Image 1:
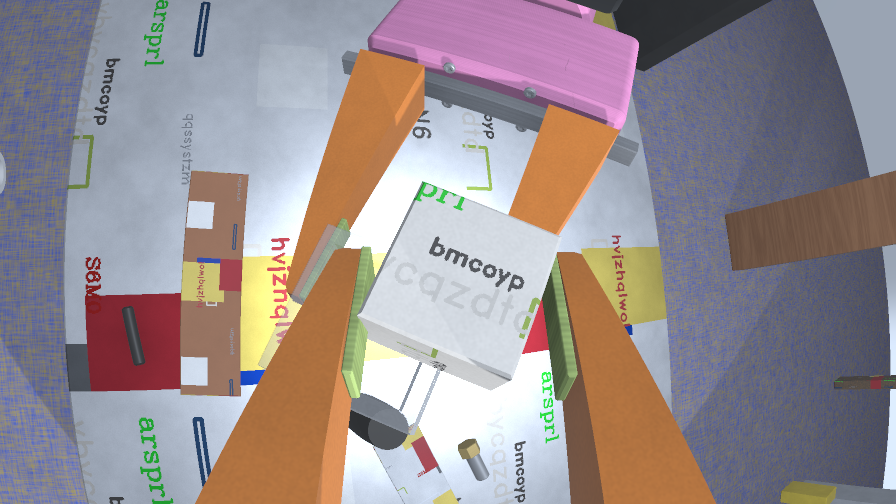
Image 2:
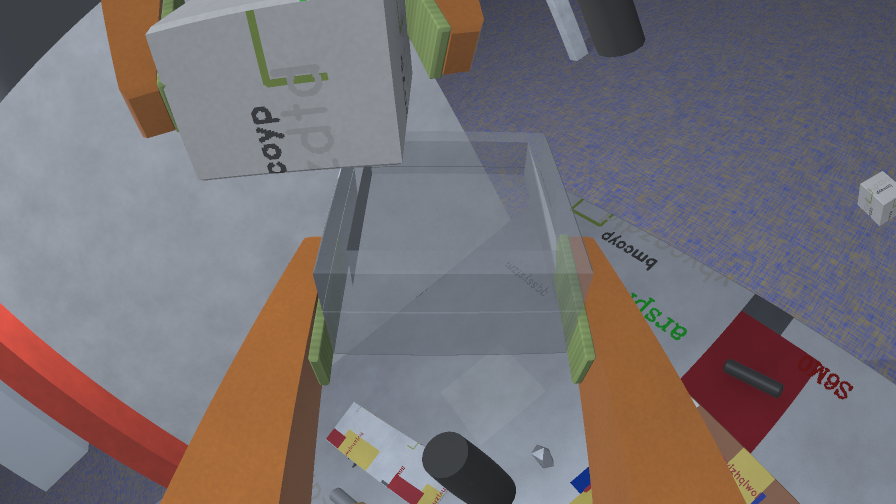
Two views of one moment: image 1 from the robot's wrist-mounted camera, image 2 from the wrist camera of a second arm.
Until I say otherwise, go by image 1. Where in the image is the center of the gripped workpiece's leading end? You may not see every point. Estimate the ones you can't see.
(453, 306)
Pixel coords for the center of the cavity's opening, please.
(364, 322)
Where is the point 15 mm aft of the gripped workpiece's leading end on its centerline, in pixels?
(460, 288)
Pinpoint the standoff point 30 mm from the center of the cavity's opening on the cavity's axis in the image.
(343, 291)
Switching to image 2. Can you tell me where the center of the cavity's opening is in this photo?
(451, 187)
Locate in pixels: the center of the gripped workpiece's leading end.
(316, 121)
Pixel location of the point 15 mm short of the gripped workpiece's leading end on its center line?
(298, 36)
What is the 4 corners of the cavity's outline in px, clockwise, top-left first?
(369, 141), (528, 142), (559, 250), (346, 250)
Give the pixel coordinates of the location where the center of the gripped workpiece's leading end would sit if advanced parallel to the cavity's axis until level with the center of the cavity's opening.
(331, 214)
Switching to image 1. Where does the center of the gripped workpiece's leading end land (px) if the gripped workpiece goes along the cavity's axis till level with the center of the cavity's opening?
(451, 325)
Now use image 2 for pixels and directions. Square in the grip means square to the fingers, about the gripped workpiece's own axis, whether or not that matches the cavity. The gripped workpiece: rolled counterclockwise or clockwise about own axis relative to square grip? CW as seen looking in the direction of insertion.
Clockwise
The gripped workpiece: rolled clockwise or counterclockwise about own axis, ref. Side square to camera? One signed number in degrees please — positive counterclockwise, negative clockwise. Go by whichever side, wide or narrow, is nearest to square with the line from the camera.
-18
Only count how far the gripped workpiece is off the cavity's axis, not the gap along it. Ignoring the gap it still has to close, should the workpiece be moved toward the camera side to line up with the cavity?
No
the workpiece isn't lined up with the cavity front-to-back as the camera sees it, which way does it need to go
back, away from the camera
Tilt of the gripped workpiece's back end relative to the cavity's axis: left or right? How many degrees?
Left, 4°
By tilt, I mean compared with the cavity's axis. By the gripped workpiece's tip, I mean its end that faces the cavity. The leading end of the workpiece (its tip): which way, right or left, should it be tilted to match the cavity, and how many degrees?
Left, 4°
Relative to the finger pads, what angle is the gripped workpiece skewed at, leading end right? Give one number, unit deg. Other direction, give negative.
+4
